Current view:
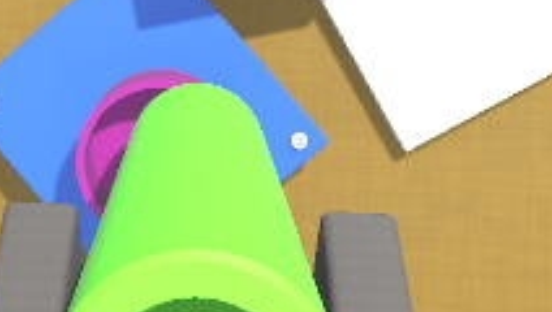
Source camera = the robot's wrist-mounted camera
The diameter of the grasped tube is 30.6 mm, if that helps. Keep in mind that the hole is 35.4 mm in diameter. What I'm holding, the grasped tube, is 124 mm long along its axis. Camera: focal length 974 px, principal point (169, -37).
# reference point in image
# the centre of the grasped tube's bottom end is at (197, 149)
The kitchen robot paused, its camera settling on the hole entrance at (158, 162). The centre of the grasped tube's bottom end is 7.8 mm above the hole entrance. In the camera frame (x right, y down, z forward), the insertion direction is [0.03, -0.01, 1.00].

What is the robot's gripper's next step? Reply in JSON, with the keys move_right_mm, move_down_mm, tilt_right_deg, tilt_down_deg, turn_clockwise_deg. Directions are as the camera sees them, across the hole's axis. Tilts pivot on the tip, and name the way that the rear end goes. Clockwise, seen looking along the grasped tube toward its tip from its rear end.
{"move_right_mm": -9.1, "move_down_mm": 4.6, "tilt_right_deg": 0, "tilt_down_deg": 0, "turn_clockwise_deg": 0}
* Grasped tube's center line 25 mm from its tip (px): (197, 175)
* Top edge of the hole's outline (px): (158, 88)
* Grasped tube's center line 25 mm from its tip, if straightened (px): (196, 175)
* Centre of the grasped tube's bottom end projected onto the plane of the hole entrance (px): (197, 143)
